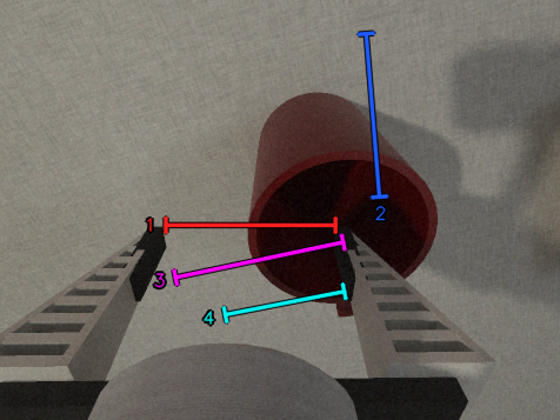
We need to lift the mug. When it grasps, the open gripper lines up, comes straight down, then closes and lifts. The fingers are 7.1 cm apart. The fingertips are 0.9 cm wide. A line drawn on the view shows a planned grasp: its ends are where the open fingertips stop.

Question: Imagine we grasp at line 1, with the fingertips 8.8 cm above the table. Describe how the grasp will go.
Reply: It's held firmly, and lifts cleanly.
